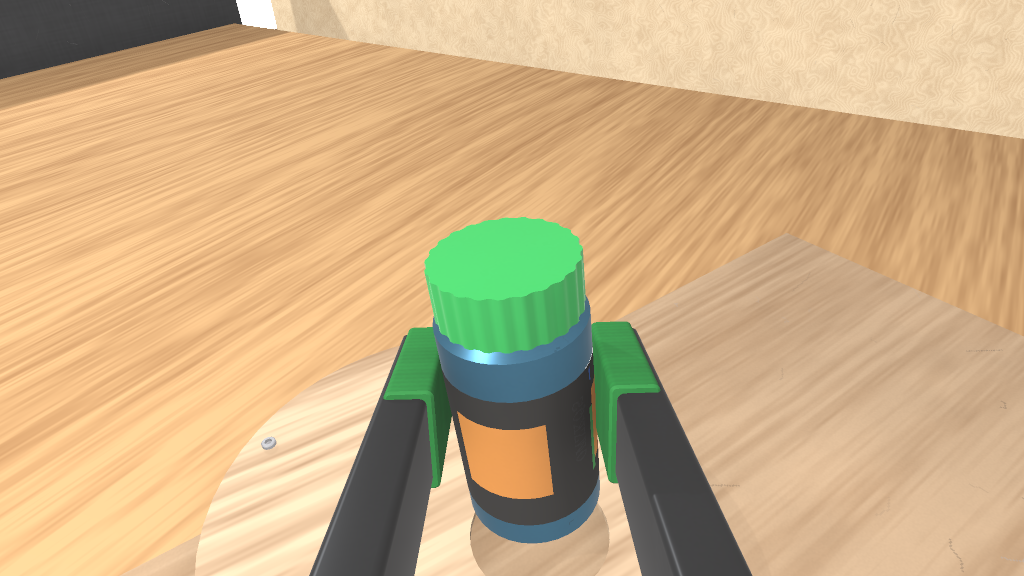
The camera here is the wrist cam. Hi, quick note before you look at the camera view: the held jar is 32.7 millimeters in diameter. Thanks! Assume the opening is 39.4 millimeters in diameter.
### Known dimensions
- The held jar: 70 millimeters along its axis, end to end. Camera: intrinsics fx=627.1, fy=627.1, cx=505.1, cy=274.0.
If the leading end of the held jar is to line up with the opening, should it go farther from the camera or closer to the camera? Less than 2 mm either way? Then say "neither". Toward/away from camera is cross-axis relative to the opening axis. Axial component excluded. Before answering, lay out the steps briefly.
Lower end at [535, 490], opening at [539, 531]
Gap along the axis ≈ 24.9 mm
Pushed straight in, it lands at [537, 548]
Its miss has a component of 17.1 px closer to the camera
Scale that way ≈ 3.24 px/mm
Offset = 17.1 / 3.24 = 5.3 mm
Answer: farther

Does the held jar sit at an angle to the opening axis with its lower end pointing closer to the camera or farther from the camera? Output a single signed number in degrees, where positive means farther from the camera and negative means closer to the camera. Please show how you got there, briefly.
If it were straight, the held jar would be seen about 37° from end-on
It's seen about 39° from end-on
Its tail end leans 39 - 37 = 2° farther from the camera, so its lower end points closer to the camera
Answer: -2

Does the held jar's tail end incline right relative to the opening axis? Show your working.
Lower end at [535, 490]
50 mm back along its center line: [514, 336]
If it were straight, that would be at [530, 338]
The difference has a component of 16.9 px left
At about 4.73 px/mm, that's 16.9 / 4.73 = 3.6 mm
Its tail end leans asin(3.6 / 50) = 4° that way, so its lower end points right
Answer: no
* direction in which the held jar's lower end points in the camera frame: [0.12, 0.84, 0.53]
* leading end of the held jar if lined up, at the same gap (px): [537, 473]
